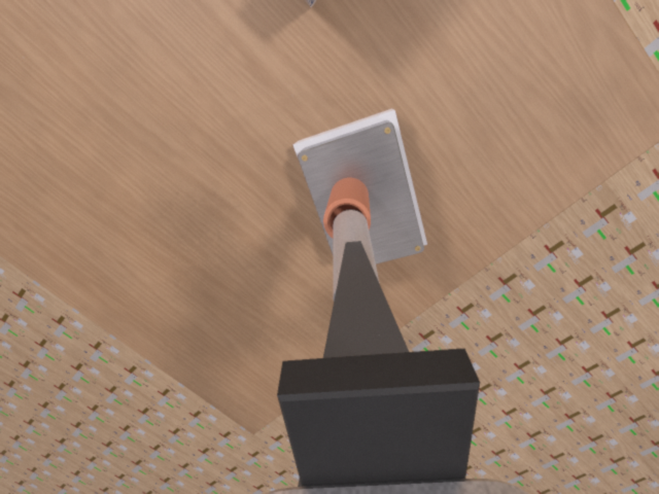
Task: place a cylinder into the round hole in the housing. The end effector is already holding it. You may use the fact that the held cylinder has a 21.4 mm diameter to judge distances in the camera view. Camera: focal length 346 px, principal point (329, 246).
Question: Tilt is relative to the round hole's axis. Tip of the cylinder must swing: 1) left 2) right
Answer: 2
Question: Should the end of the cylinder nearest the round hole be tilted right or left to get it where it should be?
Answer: right
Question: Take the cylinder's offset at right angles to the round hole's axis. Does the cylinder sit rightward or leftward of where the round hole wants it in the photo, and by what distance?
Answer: Rightward, 2.3 mm
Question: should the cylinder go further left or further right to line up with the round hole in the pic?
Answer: further left
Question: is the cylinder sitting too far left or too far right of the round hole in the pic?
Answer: too far right
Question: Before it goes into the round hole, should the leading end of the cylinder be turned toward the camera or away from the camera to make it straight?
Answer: away
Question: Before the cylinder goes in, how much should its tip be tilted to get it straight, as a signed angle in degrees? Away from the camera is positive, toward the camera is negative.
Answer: +5°
